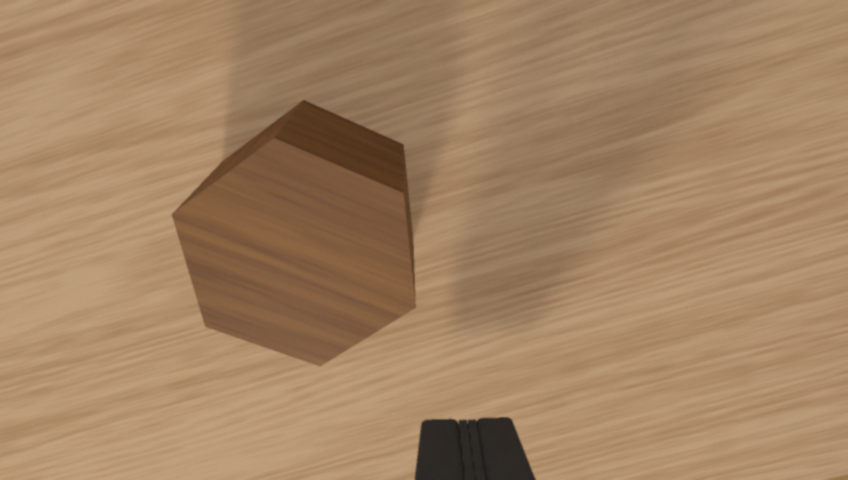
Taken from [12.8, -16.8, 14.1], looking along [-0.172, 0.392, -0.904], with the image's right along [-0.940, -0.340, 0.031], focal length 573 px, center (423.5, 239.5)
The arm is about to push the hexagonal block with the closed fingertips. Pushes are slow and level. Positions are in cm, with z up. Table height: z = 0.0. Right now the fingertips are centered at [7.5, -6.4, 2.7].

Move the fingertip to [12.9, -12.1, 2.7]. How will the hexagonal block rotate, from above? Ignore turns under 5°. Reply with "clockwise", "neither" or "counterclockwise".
counterclockwise

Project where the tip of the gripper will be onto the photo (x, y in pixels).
[328, 198]
